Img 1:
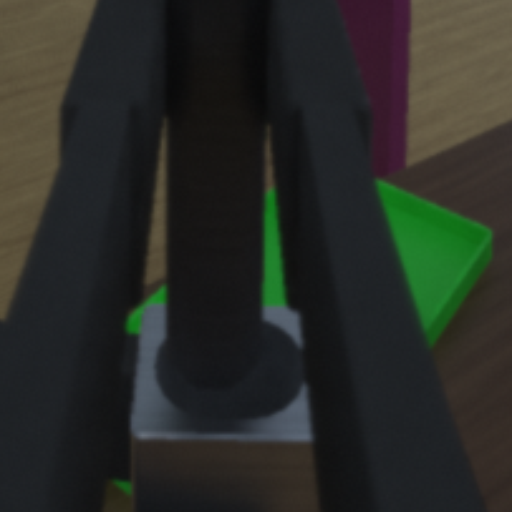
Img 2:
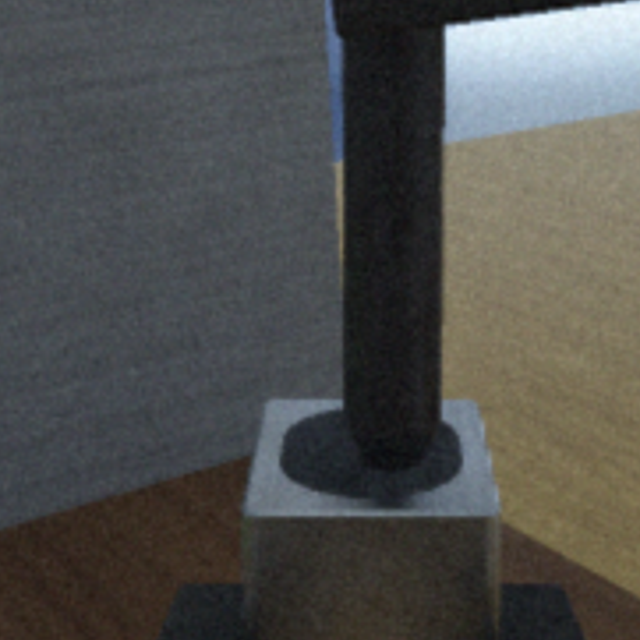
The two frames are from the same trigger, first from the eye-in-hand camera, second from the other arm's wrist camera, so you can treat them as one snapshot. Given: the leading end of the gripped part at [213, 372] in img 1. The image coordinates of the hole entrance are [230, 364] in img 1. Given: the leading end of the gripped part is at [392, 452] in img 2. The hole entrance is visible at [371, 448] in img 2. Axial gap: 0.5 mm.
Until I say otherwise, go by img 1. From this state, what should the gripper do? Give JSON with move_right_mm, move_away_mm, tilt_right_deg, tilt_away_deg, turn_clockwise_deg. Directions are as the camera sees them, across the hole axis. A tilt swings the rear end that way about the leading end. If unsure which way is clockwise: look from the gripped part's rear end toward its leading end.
{"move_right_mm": 2.2, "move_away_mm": 1.9, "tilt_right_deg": 0, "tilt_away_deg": 0, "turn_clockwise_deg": 0}
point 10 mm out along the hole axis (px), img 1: [230, 302]
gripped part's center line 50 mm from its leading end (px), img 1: [216, 40]
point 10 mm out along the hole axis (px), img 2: [371, 342]
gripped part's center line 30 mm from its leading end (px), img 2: [392, 119]
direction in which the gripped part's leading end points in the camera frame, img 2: [0.00, 0.99, 0.16]
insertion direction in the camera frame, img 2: [0.00, 0.99, 0.16]
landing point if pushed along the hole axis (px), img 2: [392, 458]
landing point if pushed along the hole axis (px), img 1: [213, 376]
